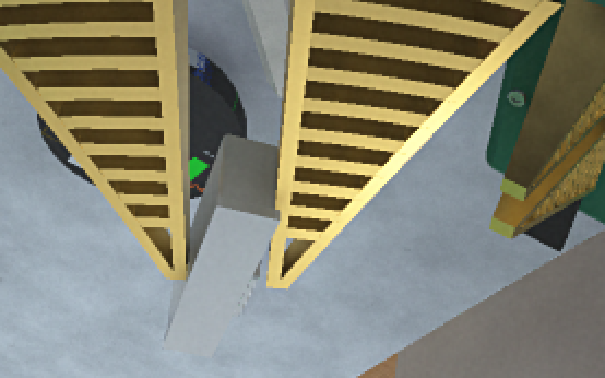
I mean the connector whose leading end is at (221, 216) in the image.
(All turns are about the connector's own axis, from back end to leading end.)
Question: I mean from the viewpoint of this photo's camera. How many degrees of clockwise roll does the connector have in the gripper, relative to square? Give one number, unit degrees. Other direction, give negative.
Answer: 13.2
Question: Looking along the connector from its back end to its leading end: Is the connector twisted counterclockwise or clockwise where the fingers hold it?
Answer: clockwise
